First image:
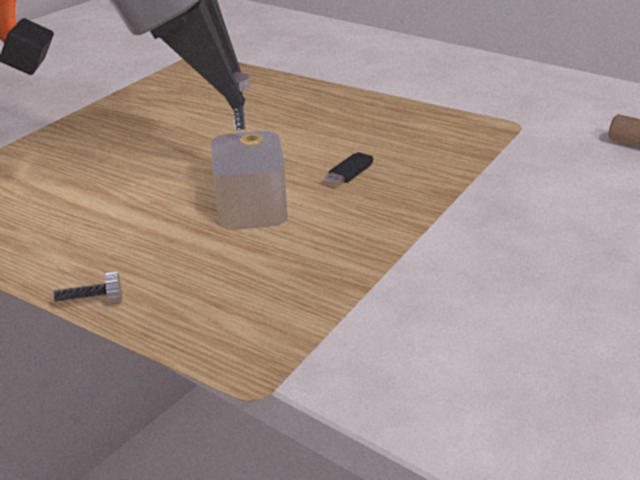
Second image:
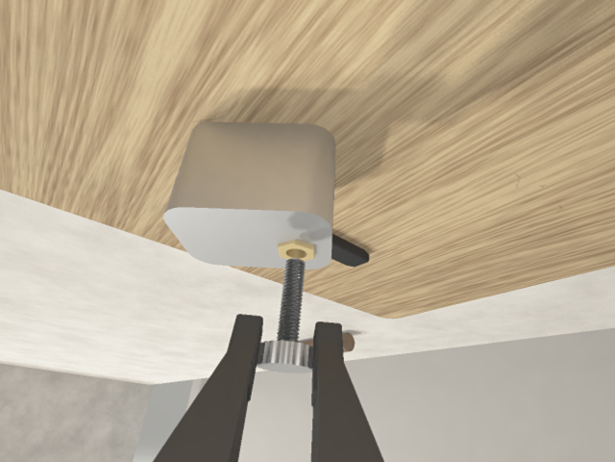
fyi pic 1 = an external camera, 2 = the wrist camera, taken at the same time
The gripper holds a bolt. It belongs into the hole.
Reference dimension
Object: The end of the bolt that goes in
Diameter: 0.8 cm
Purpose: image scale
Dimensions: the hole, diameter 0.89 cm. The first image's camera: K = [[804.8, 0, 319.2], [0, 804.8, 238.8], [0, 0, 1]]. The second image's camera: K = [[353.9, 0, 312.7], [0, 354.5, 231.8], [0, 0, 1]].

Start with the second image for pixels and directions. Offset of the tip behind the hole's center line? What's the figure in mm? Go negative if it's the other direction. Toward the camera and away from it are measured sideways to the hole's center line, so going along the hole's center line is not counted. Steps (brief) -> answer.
The second image: tip at [295, 262], hole at [296, 253]
The first image: tip at [240, 128], hole at [251, 138]
Let g be the gap along the axis, d the offset away from the second image's camera, and s the offset to the right in the second image
s ≈ 0.1 mm
In the second image it looks 3.3 mm out along the axis: 0.9 g + 0.44 d = 3.3
In the first image it looks -7.4 mm across the axis (right is positive): 0.99 d + 0.11 s = -7.4
Solving: g = 7.3 mm, d = -7.5 mm
So: -7.5
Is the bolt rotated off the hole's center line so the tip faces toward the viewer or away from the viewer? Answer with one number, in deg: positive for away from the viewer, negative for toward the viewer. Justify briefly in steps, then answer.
If it were straight, the bolt would be seen about 65° from end-on
It's seen about 65° from end-on
Its tail end leans 65 - 65 = 0°
So: 0
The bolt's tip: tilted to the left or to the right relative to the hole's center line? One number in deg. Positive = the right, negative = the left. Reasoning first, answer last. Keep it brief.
Tip at [295, 262]
30 mm back along its center line: [287, 341]
If it were straight, that would be at [287, 341]
The difference has a component of 0.0 px to the right
At about 2.9 px/mm, that's 0.0 / 2.9 = 0.0 mm
Its tail end leans asin(0.0 / 30) = 0° that way
So: 0
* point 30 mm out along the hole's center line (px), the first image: [248, 99]
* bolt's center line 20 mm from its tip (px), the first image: [238, 102]
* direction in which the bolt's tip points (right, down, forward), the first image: [0.03, 0.84, 0.55]
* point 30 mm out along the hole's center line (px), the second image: [288, 325]
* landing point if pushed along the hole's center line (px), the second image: [297, 245]
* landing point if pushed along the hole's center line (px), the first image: [241, 138]
